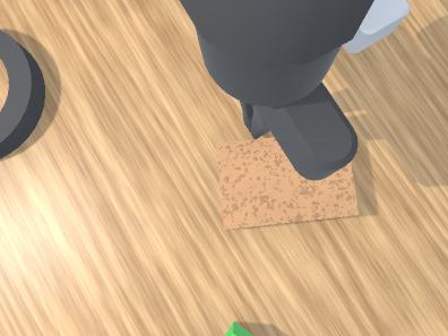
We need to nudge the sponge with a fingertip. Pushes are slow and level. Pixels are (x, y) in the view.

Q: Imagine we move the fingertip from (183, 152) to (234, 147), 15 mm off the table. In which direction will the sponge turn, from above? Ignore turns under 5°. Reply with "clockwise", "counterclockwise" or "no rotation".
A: clockwise
